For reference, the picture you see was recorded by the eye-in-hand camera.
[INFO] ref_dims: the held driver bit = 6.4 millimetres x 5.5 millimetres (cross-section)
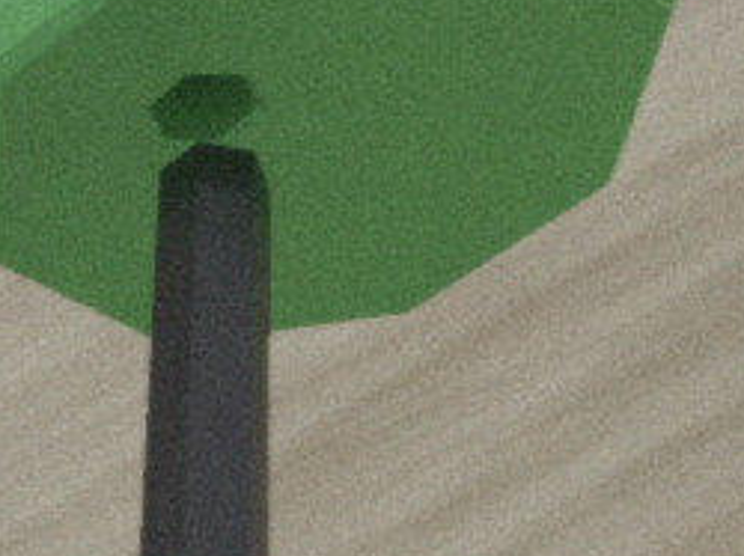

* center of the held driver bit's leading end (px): (215, 175)
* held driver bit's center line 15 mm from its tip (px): (209, 382)
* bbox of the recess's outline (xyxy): [151, 79, 258, 146]
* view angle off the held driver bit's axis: 45°
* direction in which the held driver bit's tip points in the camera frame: [0.00, -0.71, 0.71]
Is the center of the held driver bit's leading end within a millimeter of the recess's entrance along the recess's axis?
no
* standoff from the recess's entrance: 5.8 mm
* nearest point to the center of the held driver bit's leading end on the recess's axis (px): (227, 190)
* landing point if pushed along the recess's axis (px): (193, 97)
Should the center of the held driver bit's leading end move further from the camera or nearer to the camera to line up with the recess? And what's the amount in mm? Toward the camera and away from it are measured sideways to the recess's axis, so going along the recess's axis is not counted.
further, 1.7 mm
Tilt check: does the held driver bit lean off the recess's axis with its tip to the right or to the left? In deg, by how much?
right, 12°
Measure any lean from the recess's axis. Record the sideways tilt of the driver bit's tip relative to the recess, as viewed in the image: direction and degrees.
Right, 12°
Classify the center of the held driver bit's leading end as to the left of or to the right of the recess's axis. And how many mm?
left, 0.4 mm
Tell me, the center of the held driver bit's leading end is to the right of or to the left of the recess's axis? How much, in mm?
left, 0.4 mm
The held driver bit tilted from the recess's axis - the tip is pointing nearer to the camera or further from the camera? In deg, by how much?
further, 9°
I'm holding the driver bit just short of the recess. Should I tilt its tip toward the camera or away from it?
Toward the camera.
